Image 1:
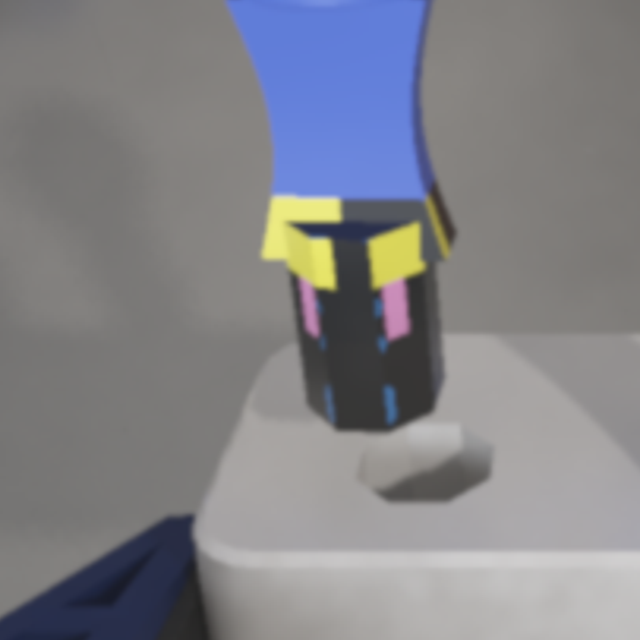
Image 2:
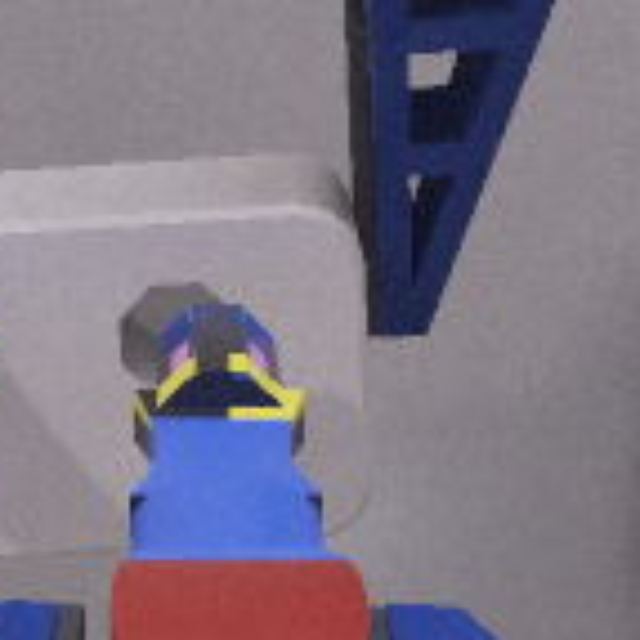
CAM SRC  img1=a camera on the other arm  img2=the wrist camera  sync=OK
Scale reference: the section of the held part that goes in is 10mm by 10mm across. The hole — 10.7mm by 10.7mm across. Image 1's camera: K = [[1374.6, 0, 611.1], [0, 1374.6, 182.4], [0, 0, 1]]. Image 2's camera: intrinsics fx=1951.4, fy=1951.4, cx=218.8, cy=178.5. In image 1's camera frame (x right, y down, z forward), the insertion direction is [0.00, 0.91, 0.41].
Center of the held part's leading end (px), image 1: (377, 397)
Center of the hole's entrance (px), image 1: (426, 462)
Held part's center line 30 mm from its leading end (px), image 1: (337, 30)
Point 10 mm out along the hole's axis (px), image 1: (419, 354)
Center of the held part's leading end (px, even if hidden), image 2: (215, 357)
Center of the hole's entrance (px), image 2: (179, 339)
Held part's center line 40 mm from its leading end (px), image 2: (229, 570)
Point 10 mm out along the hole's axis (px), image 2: (177, 382)
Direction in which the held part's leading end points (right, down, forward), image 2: [-0.02, -0.27, 0.96]
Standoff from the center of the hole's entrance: 6.6 mm
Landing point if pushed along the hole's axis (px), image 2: (215, 330)
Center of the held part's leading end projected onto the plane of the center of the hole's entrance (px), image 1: (383, 467)
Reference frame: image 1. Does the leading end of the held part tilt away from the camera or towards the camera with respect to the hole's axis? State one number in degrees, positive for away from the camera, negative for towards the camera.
0.6
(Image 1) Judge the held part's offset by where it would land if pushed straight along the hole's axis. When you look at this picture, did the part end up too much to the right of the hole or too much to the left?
left
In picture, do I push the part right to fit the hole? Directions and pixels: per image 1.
Yes
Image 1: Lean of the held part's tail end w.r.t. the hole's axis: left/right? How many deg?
Left, 1.3°
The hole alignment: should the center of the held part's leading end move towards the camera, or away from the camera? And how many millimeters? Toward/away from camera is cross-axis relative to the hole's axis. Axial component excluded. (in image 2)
Away, 1.0 mm
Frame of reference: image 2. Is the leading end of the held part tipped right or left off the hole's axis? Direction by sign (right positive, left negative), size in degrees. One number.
-1.1
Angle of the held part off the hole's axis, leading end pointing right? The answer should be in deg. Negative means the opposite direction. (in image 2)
-1.1
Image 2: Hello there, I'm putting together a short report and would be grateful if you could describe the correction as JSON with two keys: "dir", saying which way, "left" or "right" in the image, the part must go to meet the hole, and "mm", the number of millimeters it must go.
{"dir": "left", "mm": 3.3}
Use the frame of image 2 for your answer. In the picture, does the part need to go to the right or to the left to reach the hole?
It needs to go to the left.
